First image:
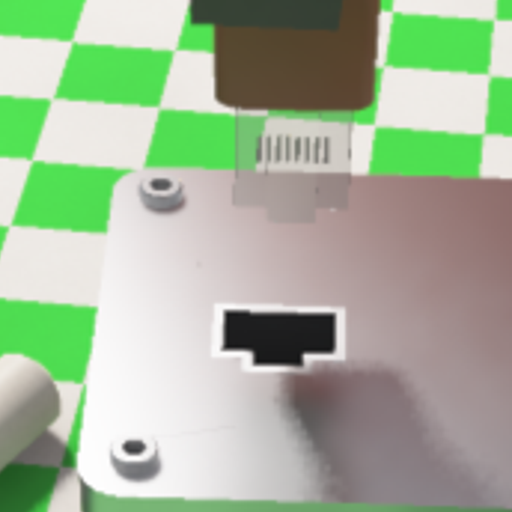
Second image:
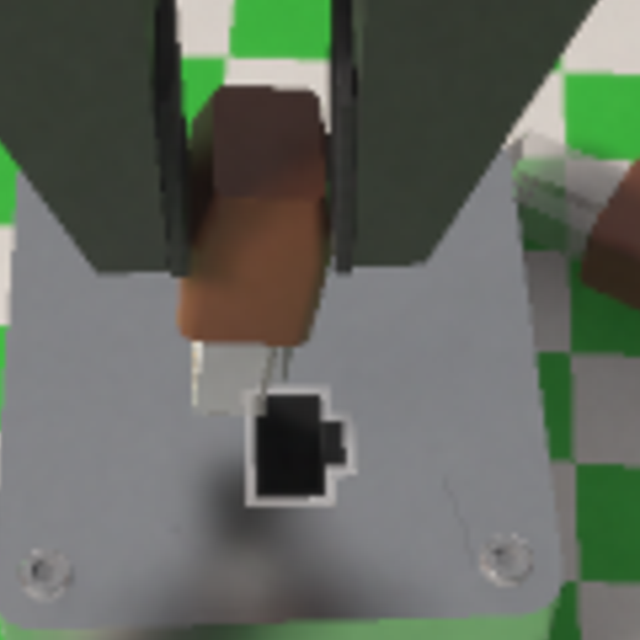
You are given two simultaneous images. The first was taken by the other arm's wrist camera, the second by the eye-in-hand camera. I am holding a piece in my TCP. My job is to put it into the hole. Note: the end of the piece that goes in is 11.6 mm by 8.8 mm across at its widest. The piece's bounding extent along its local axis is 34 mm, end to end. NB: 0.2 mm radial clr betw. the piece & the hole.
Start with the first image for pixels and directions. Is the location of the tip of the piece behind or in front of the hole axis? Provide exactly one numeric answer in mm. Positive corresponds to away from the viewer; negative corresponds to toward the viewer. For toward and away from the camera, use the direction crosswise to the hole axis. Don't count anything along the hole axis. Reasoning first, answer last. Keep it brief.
The first image: tip at [291, 187], hole at [278, 332]
The second image: tip at [226, 364], hole at [288, 445]
Let g be the gap along the axis, d the offset away from the first image's camera, and s the offset to the right in the first image
s ≈ 0.8 mm
In the first image it looks 14.9 mm out along the axis: 0.78 g + 0.62 d = 14.9
In the second image it looks -5.9 mm across the axis (right is positive): -1.0 d - 0.03 s = -5.9
Solving: g = 14.4 mm, d = 5.9 mm
So: 5.9

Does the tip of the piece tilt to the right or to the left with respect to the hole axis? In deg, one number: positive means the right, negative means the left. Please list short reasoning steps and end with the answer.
Tip at [291, 187]
10 mm back along its center line: [293, 112]
If it were straight, that would be at [294, 104]
The difference has a component of 0.4 px to the left
At about 10.0 px/mm, that's 0.4 / 10.0 = 0.0 mm
Its top leans asin(0.0 / 10) = 0° that way
So: 0

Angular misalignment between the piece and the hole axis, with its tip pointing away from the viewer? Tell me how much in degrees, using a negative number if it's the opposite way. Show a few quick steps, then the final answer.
Tip at [291, 187]
10 mm back along its center line: [293, 112]
If it were straight, that would be at [294, 104]
The difference has a component of 7.4 px toward the viewer
At about 5.58 px/mm, that's 7.4 / 5.58 = 1.3 mm
Its top leans asin(1.3 / 10) = 7° that way, so its tip points away from the viewer
So: 7

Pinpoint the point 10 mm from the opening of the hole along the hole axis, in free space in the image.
[281, 255]

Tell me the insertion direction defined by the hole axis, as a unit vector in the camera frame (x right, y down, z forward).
[-0.01, 0.71, 0.71]

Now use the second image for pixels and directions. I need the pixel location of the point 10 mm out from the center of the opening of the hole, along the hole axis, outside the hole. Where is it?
[288, 394]

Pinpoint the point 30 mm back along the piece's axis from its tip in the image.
[262, 171]

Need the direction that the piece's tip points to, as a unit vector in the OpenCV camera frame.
[-0.12, 0.58, 0.81]

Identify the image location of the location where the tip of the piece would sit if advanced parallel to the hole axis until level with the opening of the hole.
[230, 440]

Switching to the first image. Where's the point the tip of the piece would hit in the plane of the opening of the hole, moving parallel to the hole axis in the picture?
[287, 298]
